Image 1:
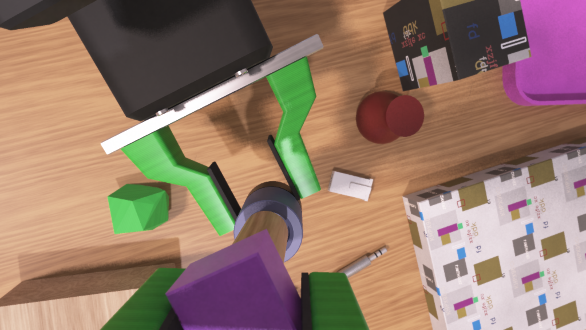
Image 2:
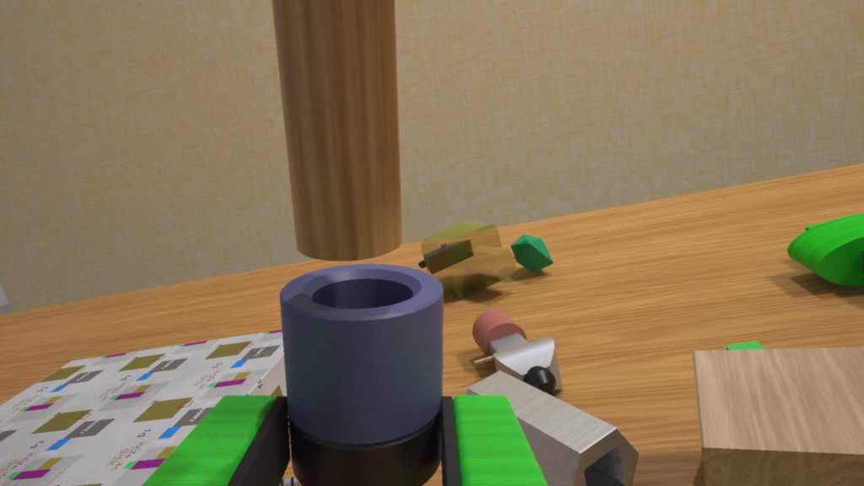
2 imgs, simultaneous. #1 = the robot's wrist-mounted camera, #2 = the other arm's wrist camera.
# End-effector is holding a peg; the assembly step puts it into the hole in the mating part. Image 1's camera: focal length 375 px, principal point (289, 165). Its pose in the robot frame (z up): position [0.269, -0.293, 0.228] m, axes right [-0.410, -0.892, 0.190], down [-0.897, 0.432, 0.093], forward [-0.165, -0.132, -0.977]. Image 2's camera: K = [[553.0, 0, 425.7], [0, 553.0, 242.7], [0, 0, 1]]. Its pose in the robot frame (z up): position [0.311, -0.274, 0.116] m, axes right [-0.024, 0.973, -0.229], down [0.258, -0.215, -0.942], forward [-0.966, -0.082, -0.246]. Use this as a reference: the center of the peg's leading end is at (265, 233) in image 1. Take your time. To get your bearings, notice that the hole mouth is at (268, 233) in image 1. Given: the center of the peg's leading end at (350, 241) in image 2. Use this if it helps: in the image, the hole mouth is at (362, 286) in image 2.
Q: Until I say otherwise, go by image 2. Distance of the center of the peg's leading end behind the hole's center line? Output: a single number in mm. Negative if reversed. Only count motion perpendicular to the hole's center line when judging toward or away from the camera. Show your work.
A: Image 2: tip at (350, 241), hole at (362, 286)
Image 1: tip at (265, 233), hole at (268, 233)
Let g be the gap along the axis, d the offset away from image 2's camera, and s the offset to the right in image 2
s ≈ -1.8 mm
In image 2 it looks 7.0 mm out along the axis: 0.94 g + 0.33 d = 7.0
In image 1 it looks -1.0 mm across the axis (right is positive): 0.7 d - 0.71 s = -1.0
Solving: g = 8.6 mm, d = -3.3 mm
Answer: -3.3
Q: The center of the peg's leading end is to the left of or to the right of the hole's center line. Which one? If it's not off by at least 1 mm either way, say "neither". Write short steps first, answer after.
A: Tip at (350, 241), hole at (362, 286)
Gap along the axis ≈ 8.6 mm
Pushed straight in, it lands at (352, 293)
Its miss has a component of 10.9 px to the left
Scale that way ≈ 6.22 px/mm
Offset = 10.9 / 6.22 = 1.8 mm
Answer: left
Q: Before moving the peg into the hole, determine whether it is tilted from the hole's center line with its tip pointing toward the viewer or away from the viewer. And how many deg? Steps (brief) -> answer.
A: If it were straight, the peg would be seen about 75° from end-on
It's seen about 71° from end-on
Its rear end leans 75 - 71 = 4° toward the viewer, so its tip points away from the viewer
Answer: away, 4 deg
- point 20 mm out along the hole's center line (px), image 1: (263, 256)
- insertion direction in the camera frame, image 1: [0.02, -0.19, 0.98]
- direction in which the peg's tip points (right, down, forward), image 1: [0.04, -0.11, 0.99]
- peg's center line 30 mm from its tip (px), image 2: (336, 35)
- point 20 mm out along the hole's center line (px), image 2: (358, 165)
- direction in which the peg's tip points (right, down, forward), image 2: [0.02, 0.94, 0.34]
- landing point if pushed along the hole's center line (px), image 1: (267, 224)
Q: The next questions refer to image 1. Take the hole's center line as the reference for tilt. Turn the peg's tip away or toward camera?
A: toward
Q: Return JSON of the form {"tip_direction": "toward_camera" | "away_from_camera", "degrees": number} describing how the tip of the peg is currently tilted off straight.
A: {"tip_direction": "away_from_camera", "degrees": 4}
